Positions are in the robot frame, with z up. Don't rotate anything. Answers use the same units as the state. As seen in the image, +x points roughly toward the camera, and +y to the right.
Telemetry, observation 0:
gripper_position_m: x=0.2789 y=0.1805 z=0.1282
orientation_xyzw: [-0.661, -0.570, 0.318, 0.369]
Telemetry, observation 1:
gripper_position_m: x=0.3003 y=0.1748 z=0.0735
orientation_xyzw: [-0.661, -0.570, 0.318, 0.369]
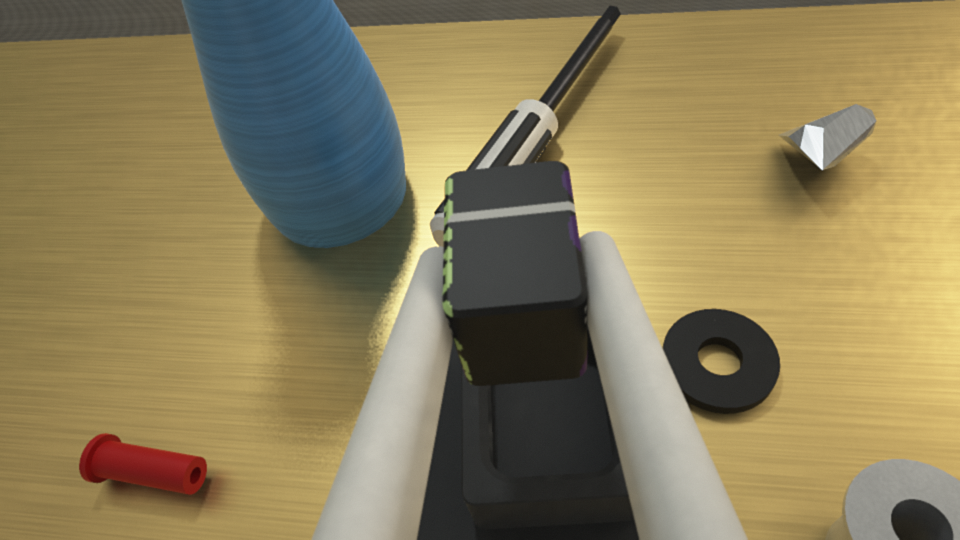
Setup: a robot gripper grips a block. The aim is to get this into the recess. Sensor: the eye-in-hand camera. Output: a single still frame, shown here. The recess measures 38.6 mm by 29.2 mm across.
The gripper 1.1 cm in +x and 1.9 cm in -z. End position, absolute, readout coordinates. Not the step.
x=0.3113 y=0.1748 z=0.0545
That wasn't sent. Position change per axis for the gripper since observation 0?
x=0.0214 y=-0.0057 z=-0.0547
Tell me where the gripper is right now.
x=0.3003 y=0.1748 z=0.0735
